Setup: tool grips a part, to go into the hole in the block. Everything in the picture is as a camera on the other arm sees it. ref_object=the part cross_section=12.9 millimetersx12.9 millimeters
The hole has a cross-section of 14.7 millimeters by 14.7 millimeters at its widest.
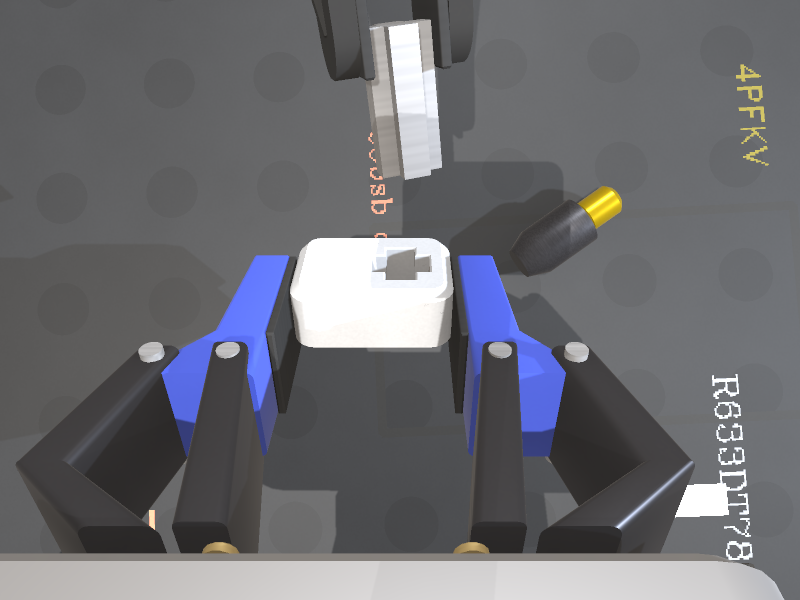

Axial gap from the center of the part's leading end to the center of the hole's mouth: 28.0 mm
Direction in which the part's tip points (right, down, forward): [0.11, 0.87, 0.47]
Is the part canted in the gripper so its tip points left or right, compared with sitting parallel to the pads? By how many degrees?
0 degrees
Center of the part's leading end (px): (409, 169)
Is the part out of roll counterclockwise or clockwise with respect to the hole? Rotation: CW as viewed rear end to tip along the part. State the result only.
Counterclockwise
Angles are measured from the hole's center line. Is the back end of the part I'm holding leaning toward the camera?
No.
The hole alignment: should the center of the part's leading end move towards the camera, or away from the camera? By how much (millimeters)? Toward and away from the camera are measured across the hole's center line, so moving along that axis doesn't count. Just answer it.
7.5 mm away
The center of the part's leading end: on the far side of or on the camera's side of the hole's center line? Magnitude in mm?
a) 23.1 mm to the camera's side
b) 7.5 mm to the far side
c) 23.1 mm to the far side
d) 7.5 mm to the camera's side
d
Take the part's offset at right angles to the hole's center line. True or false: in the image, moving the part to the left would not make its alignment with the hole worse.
True
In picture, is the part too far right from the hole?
Yes
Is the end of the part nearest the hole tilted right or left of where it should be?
right
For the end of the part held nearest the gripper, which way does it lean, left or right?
left
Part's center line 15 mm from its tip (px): (401, 96)
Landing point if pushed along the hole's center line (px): (408, 279)
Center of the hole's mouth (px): (400, 262)
